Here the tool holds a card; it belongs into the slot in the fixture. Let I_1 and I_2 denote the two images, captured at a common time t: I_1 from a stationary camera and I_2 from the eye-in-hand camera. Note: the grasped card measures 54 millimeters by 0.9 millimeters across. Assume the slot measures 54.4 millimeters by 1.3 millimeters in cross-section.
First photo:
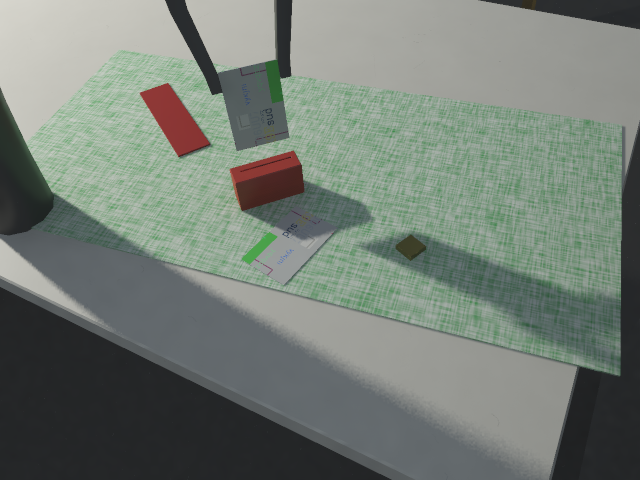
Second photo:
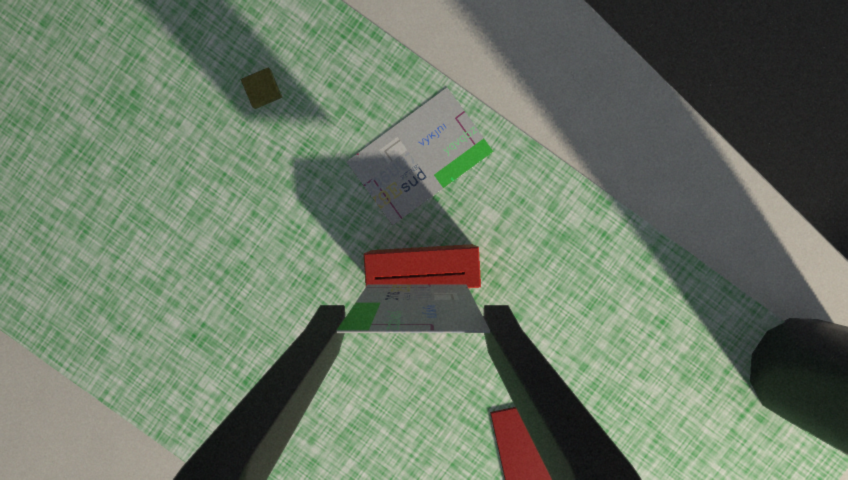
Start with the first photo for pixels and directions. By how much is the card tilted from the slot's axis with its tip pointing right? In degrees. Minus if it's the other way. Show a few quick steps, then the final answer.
Tip at (263,144)
50 mm back along its center line: (254,101)
If it were straight, that would be at (256,102)
The difference has a component of 1.2 px left
At about 1.08 px/mm, that's 1.2 / 1.08 = 1.1 mm
Its rear end leans asin(1.1 / 50) = 1° that way, so its tip points right
Answer: 1
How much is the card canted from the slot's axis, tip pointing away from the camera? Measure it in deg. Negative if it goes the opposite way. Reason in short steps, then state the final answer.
Tip at (263,144)
50 mm back along its center line: (254,101)
If it were straight, that would be at (256,102)
The difference has a component of 1.8 px away from the camera
At about 0.64 px/mm, that's 1.8 / 0.64 = 2.8 mm
Its rear end leans asin(2.8 / 50) = 3° that way, so its tip points towards the camera
Answer: -3
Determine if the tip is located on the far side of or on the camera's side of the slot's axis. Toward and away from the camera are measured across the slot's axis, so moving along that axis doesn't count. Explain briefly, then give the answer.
Tip at (263,144), slot at (266,164)
Gap along the axis ≈ 23.8 mm
Pushed straight in, it lands at (266,162)
Its miss has a component of 1.6 px away from the camera
Scale that way ≈ 0.65 px/mm
Offset = 1.6 / 0.65 = 2.5 mm
Answer: Far side
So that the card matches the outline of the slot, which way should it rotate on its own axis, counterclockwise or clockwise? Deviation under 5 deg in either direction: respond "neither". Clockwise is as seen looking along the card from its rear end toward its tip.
neither
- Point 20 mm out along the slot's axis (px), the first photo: (263,148)
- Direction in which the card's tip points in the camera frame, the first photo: [0.09, 0.68, 0.73]
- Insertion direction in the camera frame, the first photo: [0.06, 0.65, 0.76]
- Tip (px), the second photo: (417,285)
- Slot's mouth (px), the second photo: (419,275)
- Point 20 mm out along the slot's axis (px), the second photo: (418,279)
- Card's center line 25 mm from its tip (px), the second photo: (416,294)
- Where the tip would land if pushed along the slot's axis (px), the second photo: (418,279)
